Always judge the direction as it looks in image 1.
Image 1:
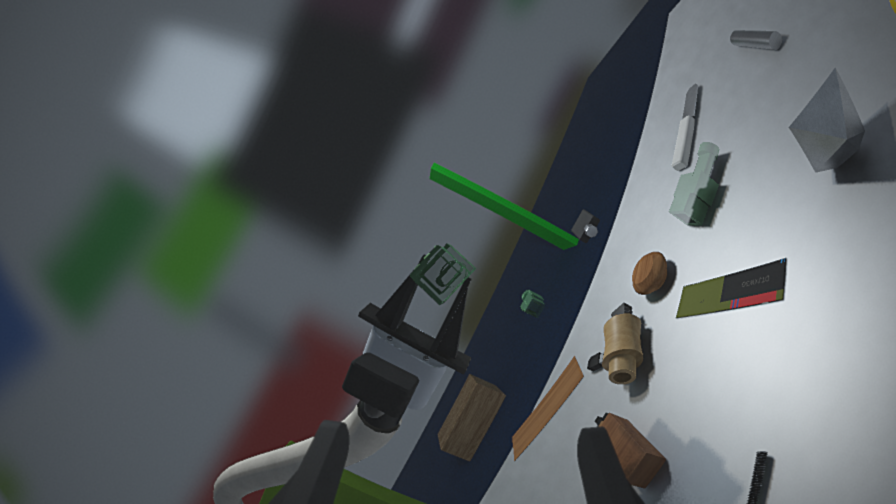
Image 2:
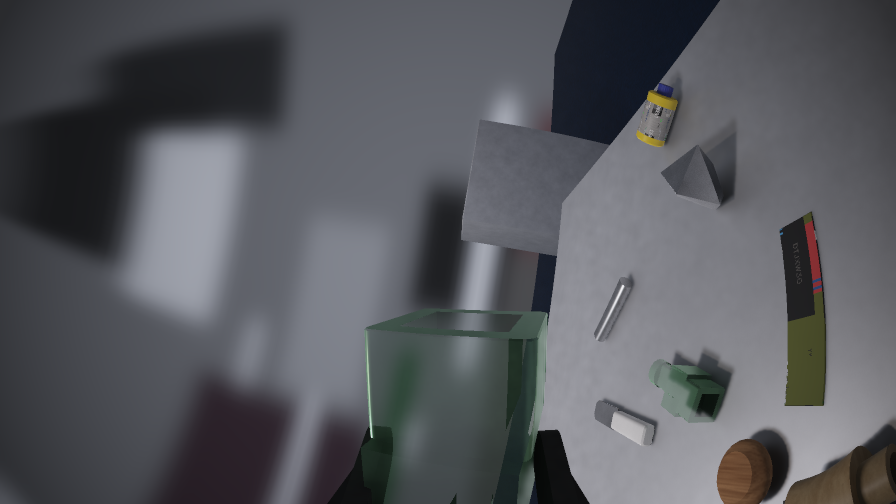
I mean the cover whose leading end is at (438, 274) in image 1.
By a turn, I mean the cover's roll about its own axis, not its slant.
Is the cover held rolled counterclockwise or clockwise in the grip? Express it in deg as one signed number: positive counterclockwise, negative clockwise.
-15
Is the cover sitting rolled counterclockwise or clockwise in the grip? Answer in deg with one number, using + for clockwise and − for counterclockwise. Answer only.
15
